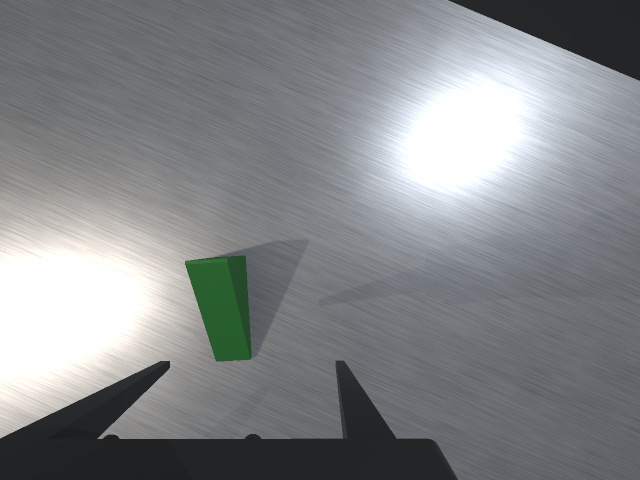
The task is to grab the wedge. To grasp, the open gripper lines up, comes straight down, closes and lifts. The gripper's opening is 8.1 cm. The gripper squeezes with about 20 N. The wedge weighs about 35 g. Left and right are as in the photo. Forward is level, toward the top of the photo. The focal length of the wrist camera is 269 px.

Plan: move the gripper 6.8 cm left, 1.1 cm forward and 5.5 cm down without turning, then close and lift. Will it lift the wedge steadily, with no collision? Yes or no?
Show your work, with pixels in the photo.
Open fingertips: (117, 313) and (233, 312)
Their height above the table: 0.8 cm
Way in: a finger hits the wedge at (227, 315).
Answer: No

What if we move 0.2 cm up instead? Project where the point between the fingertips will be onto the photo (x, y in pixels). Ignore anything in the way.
(251, 366)

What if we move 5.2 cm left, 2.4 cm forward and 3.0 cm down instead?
(178, 302)
